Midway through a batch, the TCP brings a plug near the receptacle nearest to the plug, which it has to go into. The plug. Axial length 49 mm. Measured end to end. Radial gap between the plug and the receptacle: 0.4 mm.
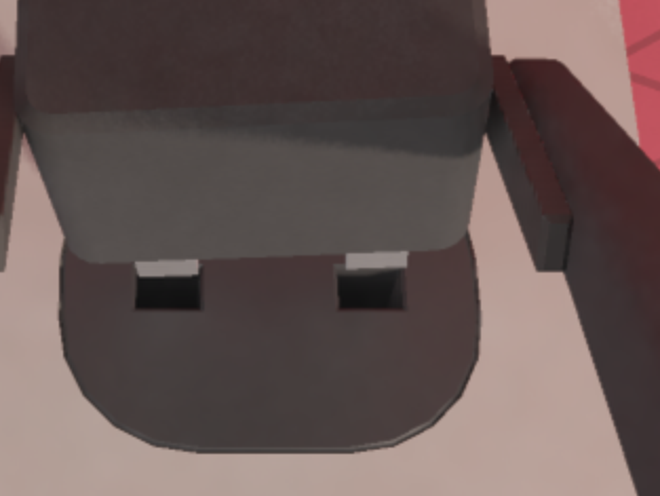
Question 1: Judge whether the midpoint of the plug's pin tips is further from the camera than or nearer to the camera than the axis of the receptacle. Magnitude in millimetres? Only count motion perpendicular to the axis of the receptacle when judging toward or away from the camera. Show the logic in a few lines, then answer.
Tip at (271, 256), receptacle at (268, 287)
Gap along the axis ≈ 4.5 mm
Pushed straight in, it lands at (268, 271)
Its miss has a component of 15.9 px further from the camera
Scale that way ≈ 8.58 px/mm
Offset = 15.9 / 8.58 = 1.9 mm
Answer: further, 1.9 mm
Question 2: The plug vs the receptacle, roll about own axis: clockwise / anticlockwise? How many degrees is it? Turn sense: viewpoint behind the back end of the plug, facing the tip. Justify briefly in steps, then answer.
Across its tip, its midline runs from (139, 261) to (405, 250)
Matched to the receptacle, that would run from (139, 261) to (405, 250)
So it's rolled about 0°
Answer: 0 degrees
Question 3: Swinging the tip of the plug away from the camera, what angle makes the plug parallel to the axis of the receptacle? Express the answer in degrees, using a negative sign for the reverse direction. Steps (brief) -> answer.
Tip at (271, 256)
30 mm back along its center line: (258, 133)
If it were straight, that would be at (293, 132)
The difference has a component of 6.3 px nearer to the camera
At about 9.84 px/mm, that's 6.3 / 9.84 = 0.6 mm
Its back end leans asin(0.6 / 30) = 1° that way, so its tip points further from the camera
Answer: -1
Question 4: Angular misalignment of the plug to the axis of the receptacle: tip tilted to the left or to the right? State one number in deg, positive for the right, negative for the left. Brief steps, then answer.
Tip at (271, 256)
30 mm back along its center line: (258, 133)
If it were straight, that would be at (293, 132)
The difference has a component of 33.8 px to the left
At about 11.01 px/mm, that's 33.8 / 11.01 = 3.1 mm
Its back end leans asin(3.1 / 30) = 6° that way, so its tip points to the right
Answer: 6
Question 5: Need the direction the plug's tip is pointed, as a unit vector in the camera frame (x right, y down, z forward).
[0.10, 0.45, 0.89]
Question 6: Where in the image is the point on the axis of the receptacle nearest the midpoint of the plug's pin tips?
(271, 272)
